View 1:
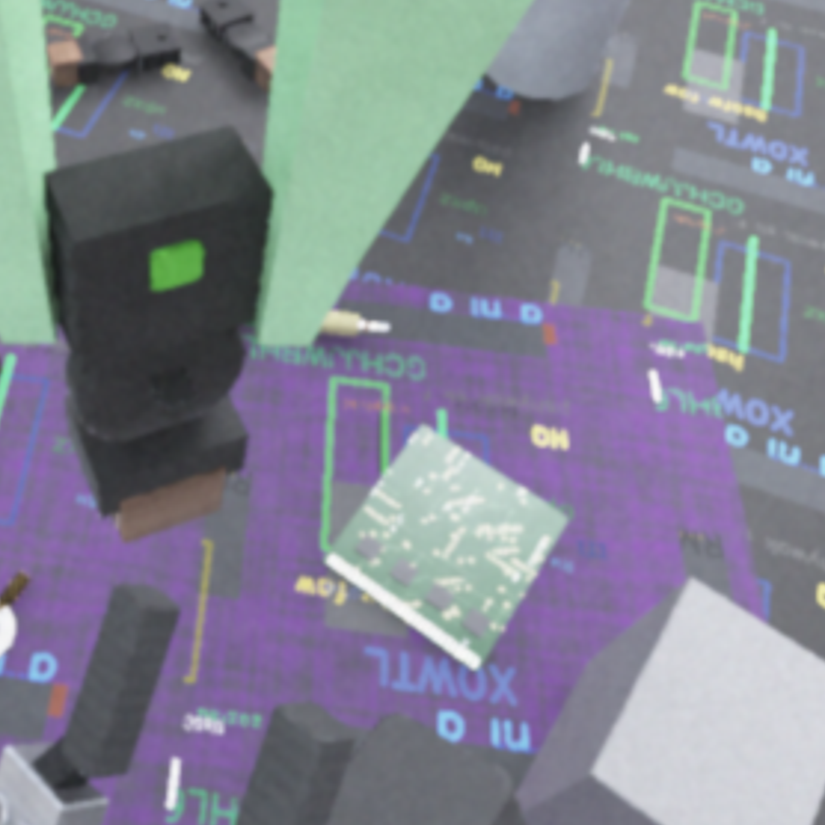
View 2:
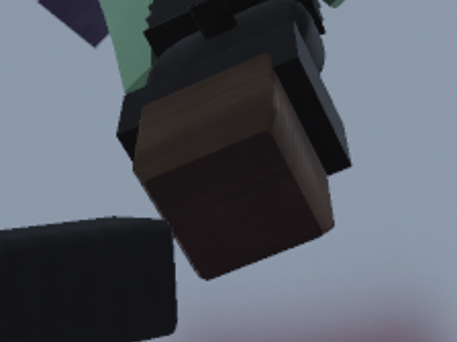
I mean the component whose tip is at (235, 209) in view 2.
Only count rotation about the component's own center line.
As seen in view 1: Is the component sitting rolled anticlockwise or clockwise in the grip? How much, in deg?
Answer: 21 deg anticlockwise
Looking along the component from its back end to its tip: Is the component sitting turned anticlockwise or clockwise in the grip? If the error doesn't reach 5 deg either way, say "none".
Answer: anticlockwise
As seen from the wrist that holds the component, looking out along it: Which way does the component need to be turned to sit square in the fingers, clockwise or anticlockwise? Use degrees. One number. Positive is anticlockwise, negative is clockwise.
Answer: -21
